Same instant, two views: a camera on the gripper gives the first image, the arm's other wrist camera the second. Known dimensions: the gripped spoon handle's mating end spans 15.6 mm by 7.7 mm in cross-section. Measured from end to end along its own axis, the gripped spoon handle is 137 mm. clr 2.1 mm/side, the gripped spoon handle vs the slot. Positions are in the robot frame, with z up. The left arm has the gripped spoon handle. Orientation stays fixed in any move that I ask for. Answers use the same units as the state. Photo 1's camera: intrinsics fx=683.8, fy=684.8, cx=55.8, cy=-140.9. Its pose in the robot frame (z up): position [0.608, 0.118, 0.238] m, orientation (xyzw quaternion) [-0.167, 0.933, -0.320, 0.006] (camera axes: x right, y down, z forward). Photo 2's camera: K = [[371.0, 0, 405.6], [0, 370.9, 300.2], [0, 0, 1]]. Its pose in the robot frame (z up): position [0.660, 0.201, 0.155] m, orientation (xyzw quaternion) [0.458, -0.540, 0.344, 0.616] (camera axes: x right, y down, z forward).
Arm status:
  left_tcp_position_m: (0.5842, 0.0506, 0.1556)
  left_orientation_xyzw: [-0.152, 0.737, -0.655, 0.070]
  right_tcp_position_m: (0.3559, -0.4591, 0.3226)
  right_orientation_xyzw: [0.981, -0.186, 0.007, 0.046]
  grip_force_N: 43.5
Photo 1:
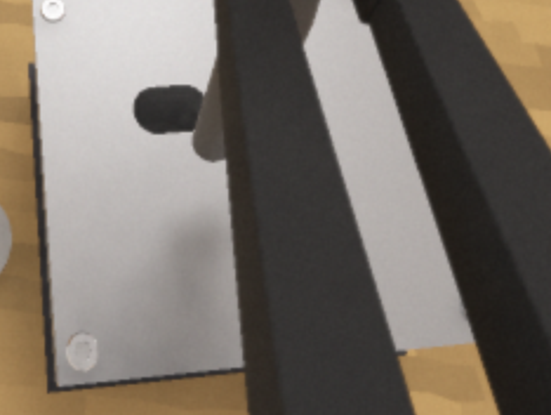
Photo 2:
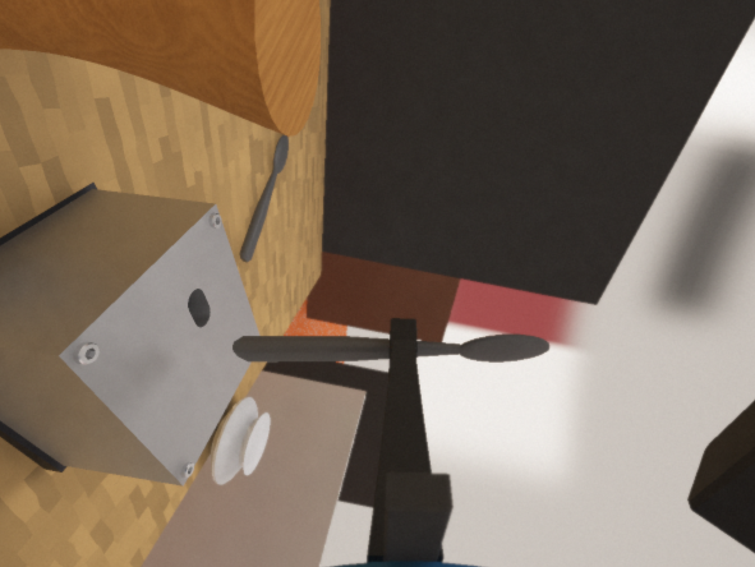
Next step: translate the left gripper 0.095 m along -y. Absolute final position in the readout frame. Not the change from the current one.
(0.5842, -0.0444, 0.1556)
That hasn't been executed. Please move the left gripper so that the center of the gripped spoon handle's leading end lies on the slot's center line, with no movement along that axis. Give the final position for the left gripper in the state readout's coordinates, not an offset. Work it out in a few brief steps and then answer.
Now at (0.5842, 0.0506, 0.1556)
Move by (0.0108, -0.0120, -0.0004)
x: 0.5842 + 0.0108 = 0.5950
y: 0.0506 - 0.0120 = 0.0386
z: 0.1556 - 0.0004 = 0.1552
Answer: (0.5950, 0.0386, 0.1552)
